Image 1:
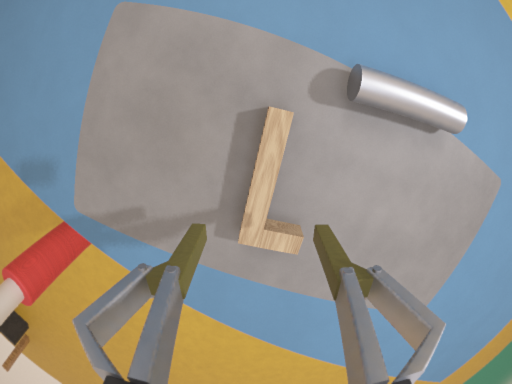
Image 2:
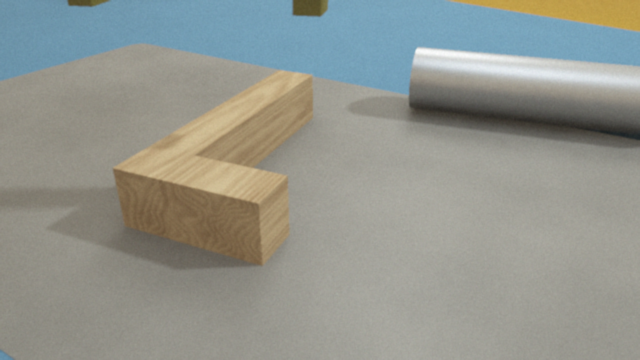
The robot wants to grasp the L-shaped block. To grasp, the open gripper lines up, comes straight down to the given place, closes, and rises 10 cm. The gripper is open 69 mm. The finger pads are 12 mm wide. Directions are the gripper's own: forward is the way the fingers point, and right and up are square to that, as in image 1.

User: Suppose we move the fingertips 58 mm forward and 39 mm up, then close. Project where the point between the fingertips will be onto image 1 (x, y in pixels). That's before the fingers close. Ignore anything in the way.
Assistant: (260, 154)

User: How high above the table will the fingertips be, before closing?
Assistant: 9 mm

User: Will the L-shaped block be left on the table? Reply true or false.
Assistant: false

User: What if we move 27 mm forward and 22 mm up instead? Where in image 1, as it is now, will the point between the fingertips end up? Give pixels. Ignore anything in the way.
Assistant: (260, 187)
